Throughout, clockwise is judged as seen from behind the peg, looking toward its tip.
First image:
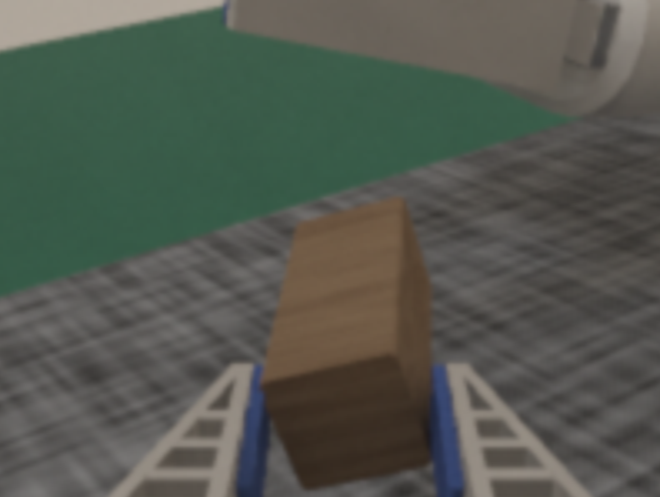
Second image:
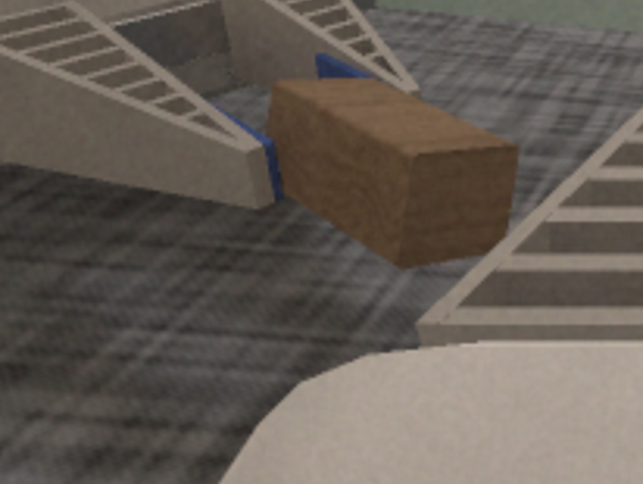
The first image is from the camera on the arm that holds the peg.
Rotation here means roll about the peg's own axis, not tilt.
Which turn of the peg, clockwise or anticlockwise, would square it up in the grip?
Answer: Clockwise

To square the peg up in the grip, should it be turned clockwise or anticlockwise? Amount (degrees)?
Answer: 17° clockwise

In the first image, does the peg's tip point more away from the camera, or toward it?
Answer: Away
